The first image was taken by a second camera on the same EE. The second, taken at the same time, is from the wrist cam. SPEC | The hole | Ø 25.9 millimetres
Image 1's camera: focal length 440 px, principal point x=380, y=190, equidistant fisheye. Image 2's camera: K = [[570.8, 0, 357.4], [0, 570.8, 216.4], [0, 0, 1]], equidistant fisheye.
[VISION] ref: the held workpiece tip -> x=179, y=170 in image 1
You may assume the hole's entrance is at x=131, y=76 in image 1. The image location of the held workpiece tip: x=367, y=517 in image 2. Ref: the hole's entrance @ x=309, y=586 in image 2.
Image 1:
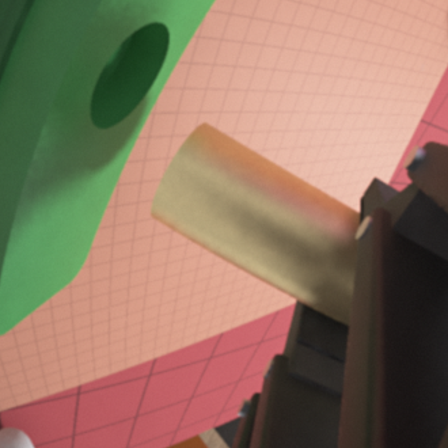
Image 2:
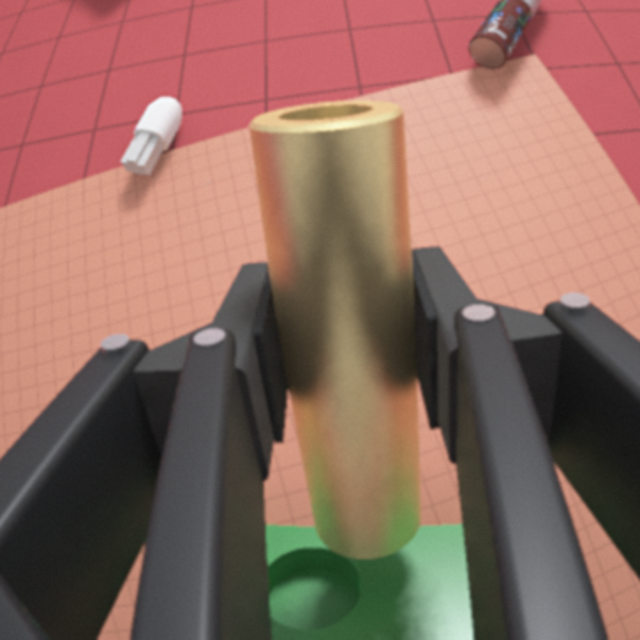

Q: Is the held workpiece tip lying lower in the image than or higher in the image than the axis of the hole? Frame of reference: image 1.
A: Lower

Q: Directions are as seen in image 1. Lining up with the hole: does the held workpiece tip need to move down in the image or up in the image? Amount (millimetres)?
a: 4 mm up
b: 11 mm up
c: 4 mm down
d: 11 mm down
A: b

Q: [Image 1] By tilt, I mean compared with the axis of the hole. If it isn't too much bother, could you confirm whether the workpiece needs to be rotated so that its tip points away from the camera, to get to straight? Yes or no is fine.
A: Yes

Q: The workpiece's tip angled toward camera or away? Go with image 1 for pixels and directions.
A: toward

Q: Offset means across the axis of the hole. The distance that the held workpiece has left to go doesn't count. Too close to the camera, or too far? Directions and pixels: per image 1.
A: Too far.

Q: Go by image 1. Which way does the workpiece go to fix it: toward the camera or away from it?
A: Toward the camera, 14 mm.
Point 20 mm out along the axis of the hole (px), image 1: x=203, y=125
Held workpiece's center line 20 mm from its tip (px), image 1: x=251, y=213
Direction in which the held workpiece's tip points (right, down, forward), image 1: [-0.84, -0.50, -0.21]
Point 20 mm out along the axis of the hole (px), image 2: x=300, y=544
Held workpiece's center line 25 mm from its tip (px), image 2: x=359, y=443
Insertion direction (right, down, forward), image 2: [0.05, 0.92, 0.38]
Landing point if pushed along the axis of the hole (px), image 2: x=370, y=556
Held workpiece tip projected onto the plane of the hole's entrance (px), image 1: x=124, y=131
